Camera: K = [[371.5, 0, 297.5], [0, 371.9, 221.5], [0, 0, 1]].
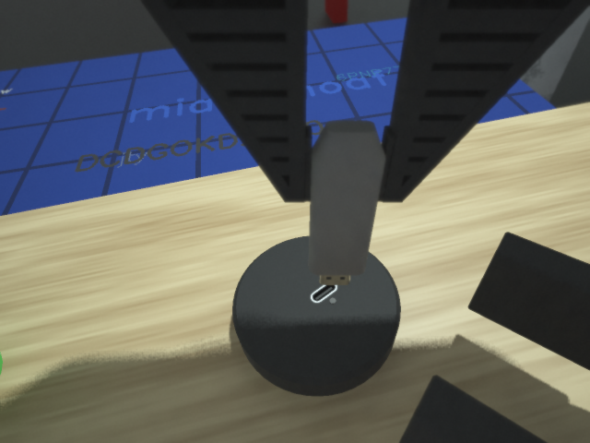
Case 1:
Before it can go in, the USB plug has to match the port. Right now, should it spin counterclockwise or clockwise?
counterclockwise
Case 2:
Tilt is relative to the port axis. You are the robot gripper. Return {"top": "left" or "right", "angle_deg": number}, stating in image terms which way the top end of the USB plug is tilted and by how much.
{"top": "right", "angle_deg": 3.0}
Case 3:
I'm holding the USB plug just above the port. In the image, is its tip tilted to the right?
No
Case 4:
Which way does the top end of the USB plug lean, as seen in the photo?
Right
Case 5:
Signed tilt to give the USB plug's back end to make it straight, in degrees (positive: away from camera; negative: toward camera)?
-5.7°
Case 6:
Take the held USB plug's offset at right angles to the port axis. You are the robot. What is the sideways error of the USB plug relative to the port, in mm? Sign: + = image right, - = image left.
+3.1 mm
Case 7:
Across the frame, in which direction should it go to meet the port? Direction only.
left
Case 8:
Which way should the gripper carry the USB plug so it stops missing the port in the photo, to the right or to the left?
It should carry it to the left.
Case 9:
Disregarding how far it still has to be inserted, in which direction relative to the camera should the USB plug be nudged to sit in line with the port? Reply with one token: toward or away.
away
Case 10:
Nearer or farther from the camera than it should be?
nearer
